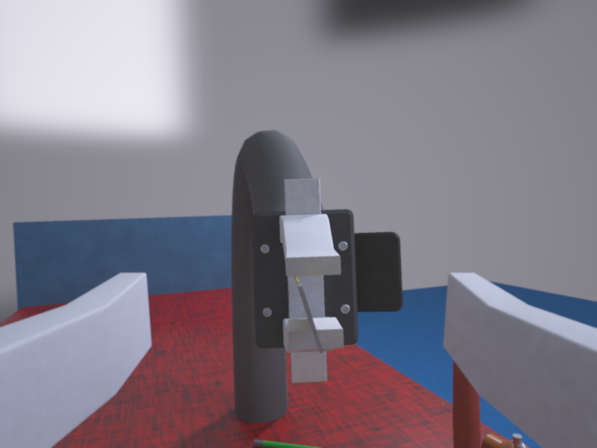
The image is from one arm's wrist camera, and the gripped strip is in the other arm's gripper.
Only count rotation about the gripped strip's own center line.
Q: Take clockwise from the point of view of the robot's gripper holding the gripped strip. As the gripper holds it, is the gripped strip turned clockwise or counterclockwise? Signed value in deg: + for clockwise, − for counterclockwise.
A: 15.8
